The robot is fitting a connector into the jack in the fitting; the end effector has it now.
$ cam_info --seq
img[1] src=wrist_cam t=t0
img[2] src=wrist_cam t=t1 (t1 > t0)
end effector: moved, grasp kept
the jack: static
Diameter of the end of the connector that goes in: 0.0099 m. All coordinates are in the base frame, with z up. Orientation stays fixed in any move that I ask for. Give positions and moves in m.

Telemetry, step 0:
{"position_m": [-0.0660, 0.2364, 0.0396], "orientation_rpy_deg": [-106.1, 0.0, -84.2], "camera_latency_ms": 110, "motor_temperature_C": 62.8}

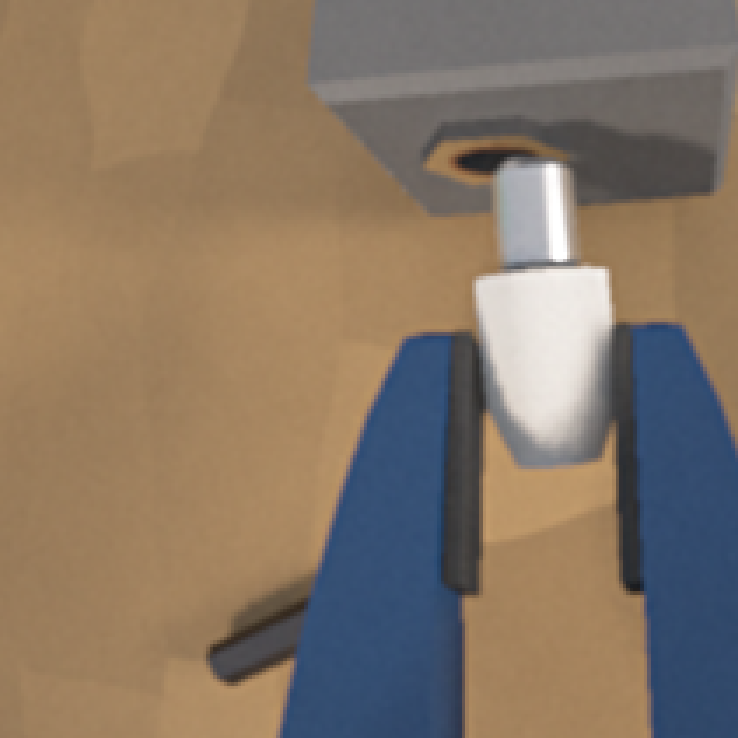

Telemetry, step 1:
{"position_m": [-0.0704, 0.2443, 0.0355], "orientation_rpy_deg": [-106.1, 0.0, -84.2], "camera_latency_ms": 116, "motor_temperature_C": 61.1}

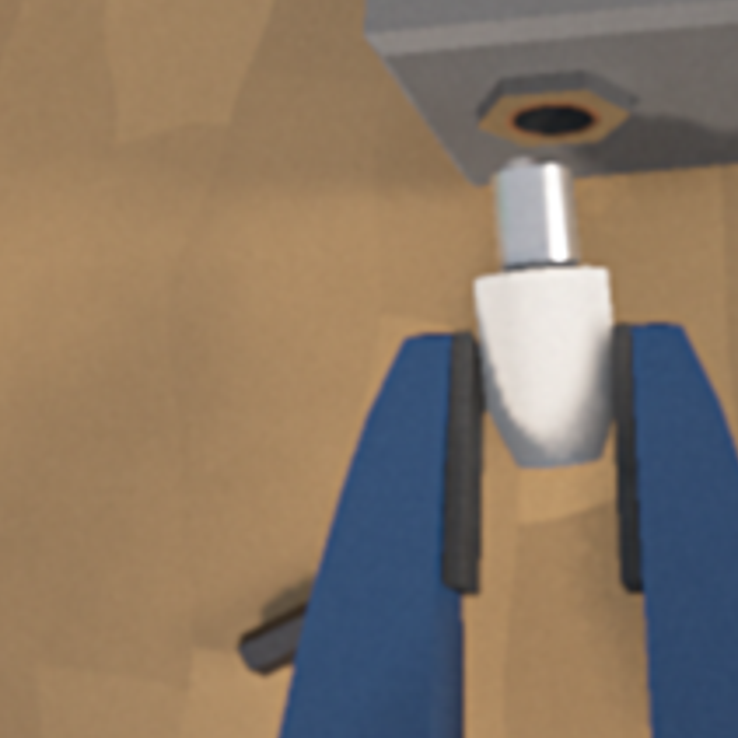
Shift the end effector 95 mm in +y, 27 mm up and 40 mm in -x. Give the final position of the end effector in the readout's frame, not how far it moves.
[-0.1104, 0.3393, 0.0625]
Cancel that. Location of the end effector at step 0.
[-0.0660, 0.2364, 0.0396]
